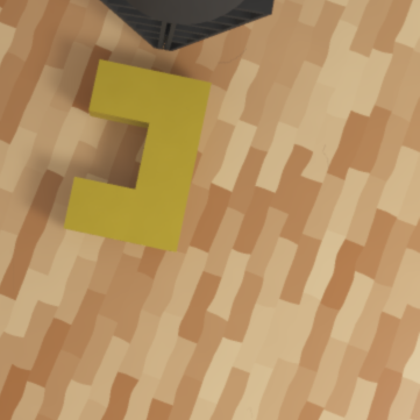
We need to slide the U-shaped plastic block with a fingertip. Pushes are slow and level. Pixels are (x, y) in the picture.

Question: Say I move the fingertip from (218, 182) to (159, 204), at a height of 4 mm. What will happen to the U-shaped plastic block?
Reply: It slides, and turns clockwise by about 20° (seen from above).

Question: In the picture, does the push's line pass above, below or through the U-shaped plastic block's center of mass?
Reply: Below it

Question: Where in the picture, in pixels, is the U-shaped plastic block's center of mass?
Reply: (144, 158)
